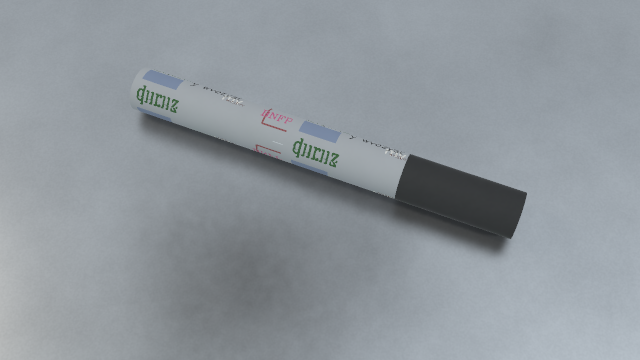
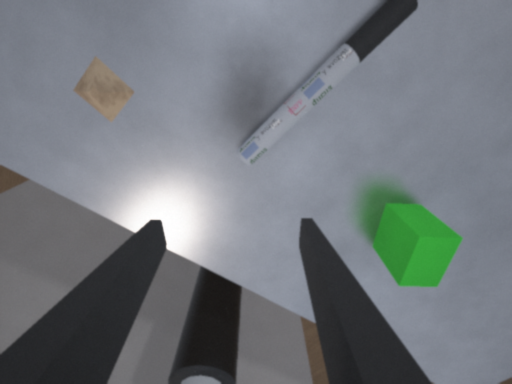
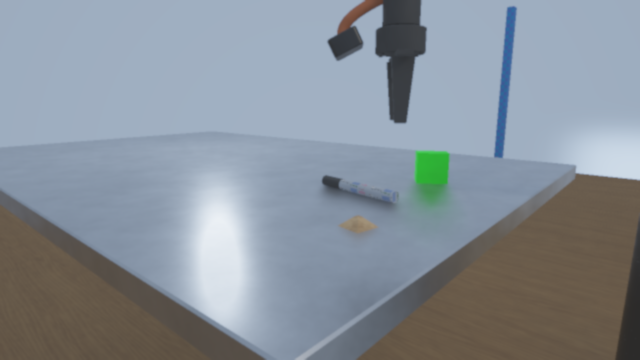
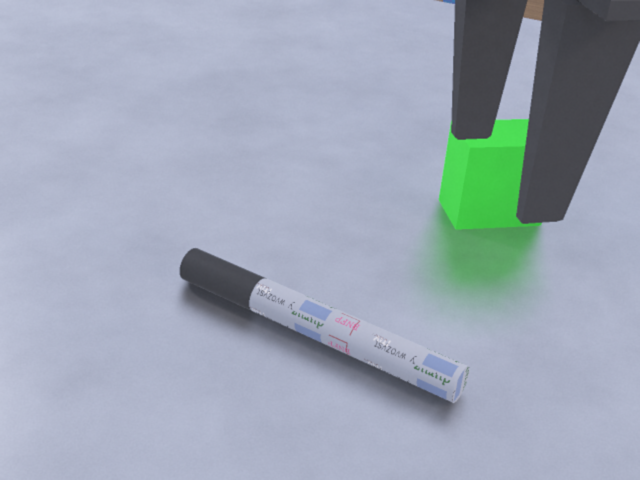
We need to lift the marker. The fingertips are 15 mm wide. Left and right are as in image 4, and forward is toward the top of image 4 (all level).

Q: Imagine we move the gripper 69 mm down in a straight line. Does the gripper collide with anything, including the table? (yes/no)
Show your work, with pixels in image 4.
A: Path of the gripper's tip: (502, 175) to (471, 331)
Height above the table: 105 mm to 36 mm
Nothing is in the way.
Answer: no
